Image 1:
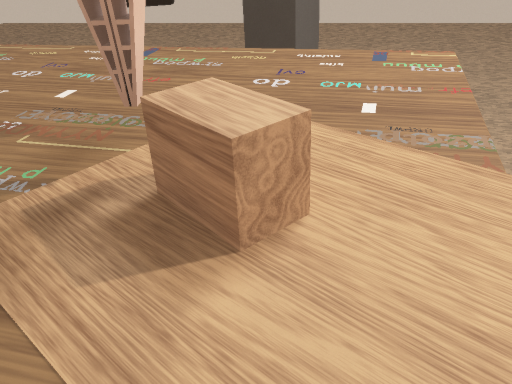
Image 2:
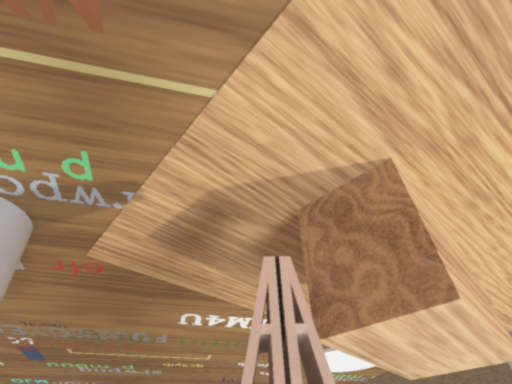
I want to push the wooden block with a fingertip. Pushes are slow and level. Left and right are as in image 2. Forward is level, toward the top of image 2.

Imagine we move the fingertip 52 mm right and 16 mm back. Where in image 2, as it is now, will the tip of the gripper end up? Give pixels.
(403, 284)

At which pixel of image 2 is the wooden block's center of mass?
(401, 279)

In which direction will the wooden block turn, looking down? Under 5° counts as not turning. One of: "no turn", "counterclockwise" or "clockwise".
clockwise

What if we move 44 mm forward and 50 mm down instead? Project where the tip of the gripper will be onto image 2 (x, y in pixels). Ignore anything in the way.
(272, 82)

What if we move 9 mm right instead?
(302, 265)

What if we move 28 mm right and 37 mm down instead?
(332, 190)
